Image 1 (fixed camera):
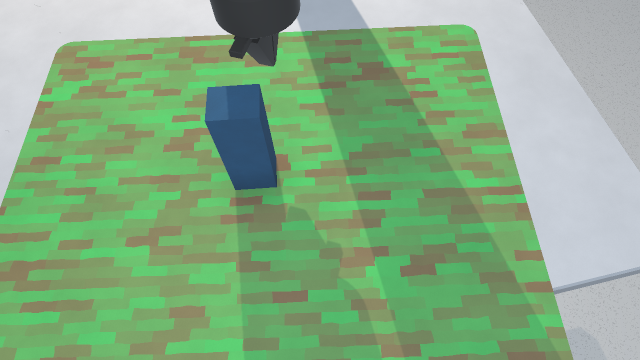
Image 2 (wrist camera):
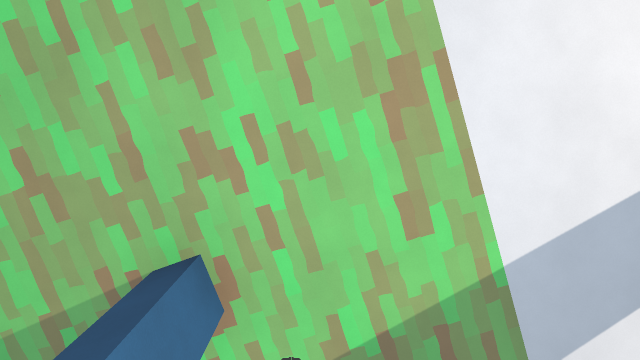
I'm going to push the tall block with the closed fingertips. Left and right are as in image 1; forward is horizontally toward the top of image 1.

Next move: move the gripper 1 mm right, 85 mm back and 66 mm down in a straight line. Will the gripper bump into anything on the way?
Yes.
